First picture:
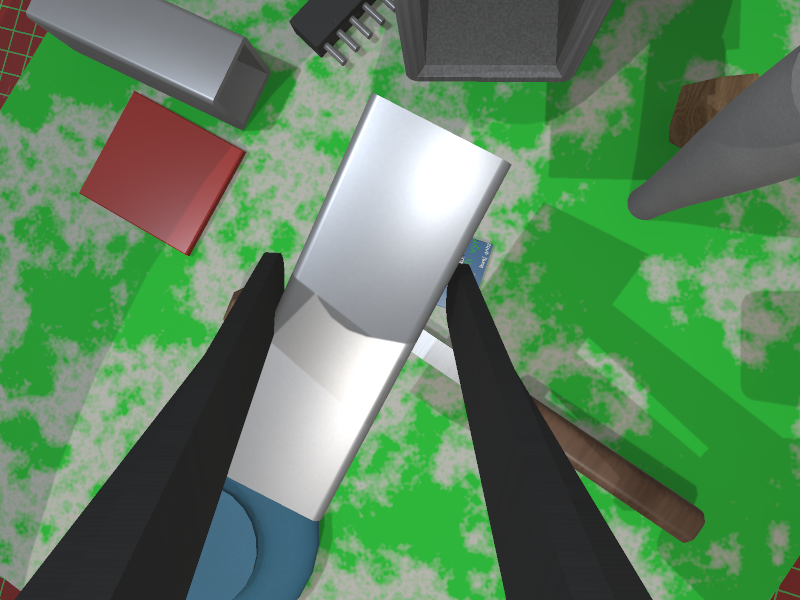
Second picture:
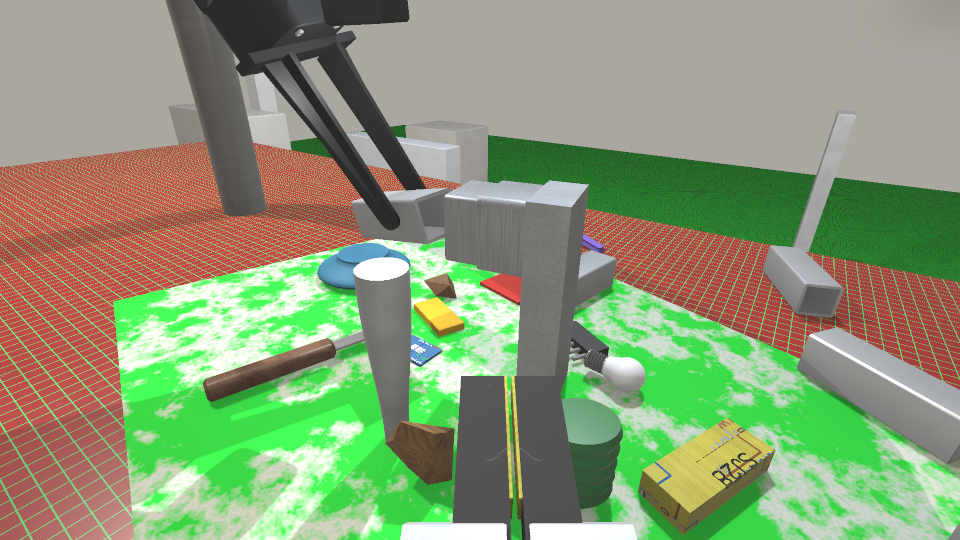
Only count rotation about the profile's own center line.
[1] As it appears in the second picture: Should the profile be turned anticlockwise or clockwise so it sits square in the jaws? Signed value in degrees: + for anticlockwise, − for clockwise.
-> 11
